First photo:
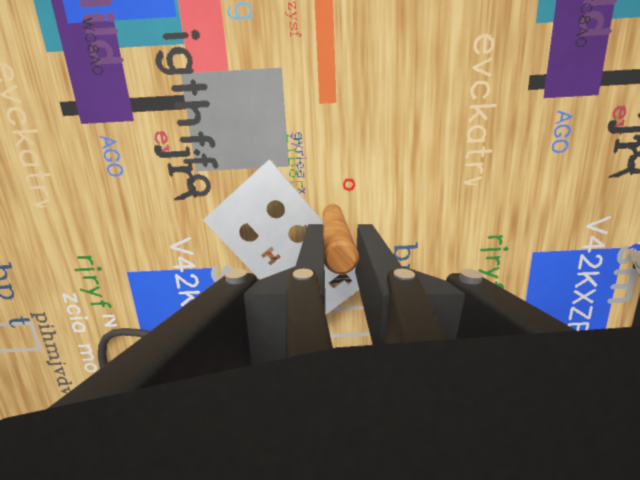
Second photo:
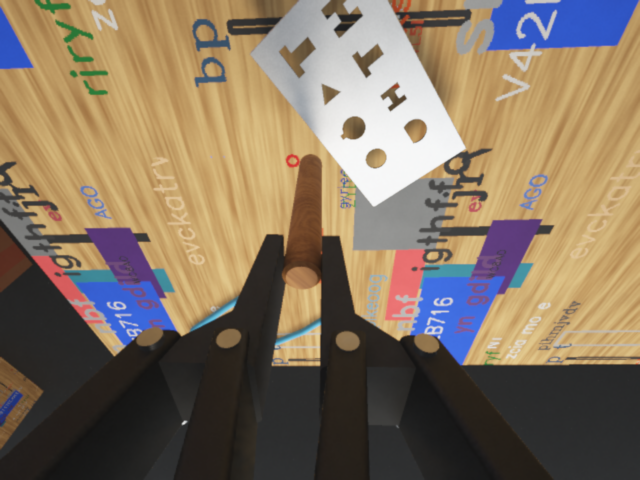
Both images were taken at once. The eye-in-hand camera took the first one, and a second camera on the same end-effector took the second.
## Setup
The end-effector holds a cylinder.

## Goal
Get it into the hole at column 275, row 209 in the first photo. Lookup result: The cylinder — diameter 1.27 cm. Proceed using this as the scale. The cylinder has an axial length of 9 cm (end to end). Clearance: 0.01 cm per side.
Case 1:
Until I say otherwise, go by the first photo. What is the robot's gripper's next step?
Move the cylinder 38.1 mm left. Then push it straight in.
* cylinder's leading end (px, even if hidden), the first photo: (332, 213)
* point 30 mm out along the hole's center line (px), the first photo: (268, 217)
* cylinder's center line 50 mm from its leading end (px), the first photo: (335, 231)
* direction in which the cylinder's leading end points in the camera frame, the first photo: [0.01, -0.27, 0.96]
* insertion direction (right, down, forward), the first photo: [0.00, -0.26, 0.97]
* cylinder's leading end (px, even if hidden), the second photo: (310, 164)
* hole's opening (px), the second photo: (376, 158)
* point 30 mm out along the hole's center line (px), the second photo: (384, 181)
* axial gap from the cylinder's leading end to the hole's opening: 11.2 mm
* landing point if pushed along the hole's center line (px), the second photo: (311, 156)
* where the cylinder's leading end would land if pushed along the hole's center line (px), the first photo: (331, 210)
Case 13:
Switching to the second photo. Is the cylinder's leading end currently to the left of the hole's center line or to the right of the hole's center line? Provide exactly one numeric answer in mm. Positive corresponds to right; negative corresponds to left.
-37.4
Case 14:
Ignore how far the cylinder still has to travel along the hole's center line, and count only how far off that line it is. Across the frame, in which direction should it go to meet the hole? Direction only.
right
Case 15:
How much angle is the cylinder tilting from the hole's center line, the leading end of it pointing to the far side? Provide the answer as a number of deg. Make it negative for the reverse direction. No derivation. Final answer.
0.3
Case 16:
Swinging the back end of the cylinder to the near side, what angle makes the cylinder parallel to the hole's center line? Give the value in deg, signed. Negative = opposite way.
-0.3
